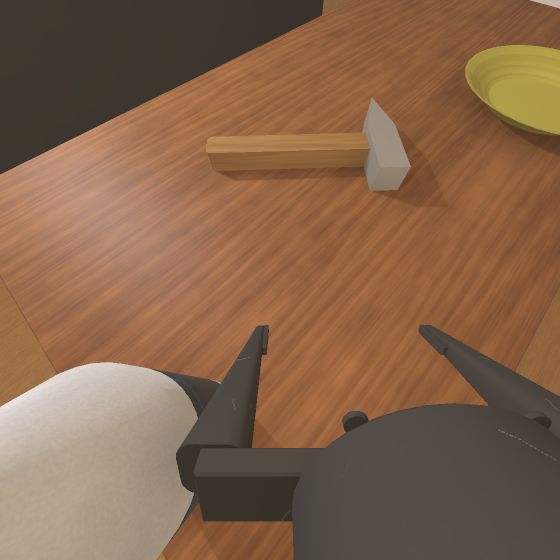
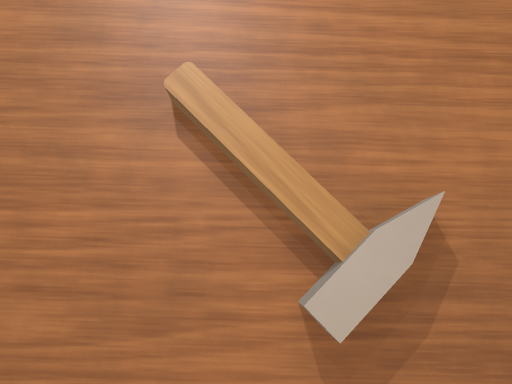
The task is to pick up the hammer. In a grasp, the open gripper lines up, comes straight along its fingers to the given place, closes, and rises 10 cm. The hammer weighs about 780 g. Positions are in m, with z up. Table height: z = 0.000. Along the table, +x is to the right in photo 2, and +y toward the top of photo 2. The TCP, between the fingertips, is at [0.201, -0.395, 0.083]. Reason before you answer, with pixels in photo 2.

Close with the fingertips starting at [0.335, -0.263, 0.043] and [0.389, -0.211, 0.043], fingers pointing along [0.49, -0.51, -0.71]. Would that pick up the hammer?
Open fingertips: [235, 200] and [318, 124]
Their height above the table: 0.043 m
Way in: clear.
Between the pads: nothing. They close 0.026 m short of it.
Answer: No.
